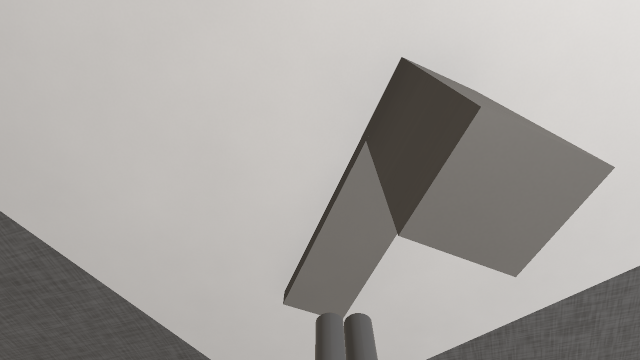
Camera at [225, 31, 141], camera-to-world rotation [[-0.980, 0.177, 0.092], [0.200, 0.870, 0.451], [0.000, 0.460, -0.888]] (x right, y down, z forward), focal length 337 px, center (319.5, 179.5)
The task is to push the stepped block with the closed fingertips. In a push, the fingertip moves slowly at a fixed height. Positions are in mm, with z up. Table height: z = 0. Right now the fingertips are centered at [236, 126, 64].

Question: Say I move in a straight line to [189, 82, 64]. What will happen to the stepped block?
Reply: It slides along with almost no turn.

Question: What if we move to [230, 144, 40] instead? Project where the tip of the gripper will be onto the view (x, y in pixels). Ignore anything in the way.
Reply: [362, 305]

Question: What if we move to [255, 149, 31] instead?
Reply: [307, 306]

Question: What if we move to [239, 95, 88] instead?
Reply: [316, 326]

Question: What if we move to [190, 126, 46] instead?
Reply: [465, 268]

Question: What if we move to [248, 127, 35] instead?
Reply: [310, 273]

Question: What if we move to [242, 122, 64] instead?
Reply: [324, 321]
